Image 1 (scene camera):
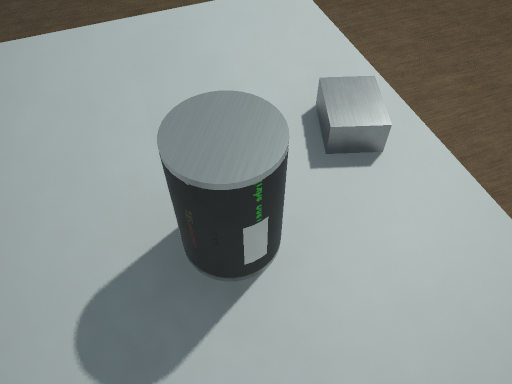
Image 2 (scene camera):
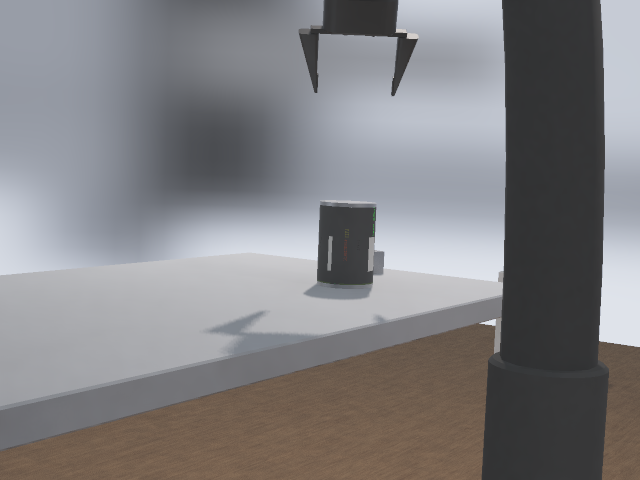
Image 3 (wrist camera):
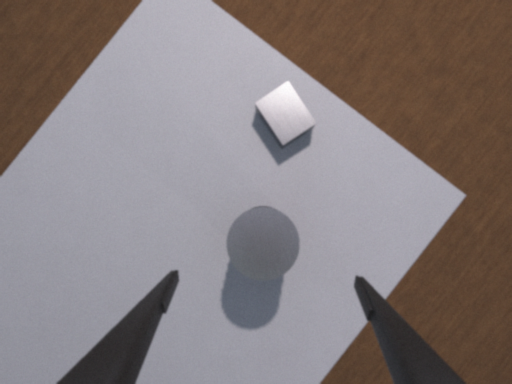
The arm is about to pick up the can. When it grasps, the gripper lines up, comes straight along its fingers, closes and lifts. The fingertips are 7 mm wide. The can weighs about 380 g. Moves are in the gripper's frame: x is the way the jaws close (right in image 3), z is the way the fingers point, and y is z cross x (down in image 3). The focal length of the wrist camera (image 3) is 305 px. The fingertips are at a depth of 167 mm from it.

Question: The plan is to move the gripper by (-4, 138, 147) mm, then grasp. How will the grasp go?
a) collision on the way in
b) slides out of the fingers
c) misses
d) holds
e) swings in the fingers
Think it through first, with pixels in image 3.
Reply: Open fingertips: (219, 290) and (301, 293)
Their height above the table: 59 mm
Way in: clear.
Between the pads: nothing. They close 25 mm to the side of it.
Answer: c

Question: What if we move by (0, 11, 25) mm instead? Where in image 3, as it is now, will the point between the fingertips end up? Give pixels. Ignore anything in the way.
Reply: (266, 266)

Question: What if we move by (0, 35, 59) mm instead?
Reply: (265, 264)

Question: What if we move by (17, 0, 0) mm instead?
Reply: (297, 278)

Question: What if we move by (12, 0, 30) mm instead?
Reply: (284, 246)
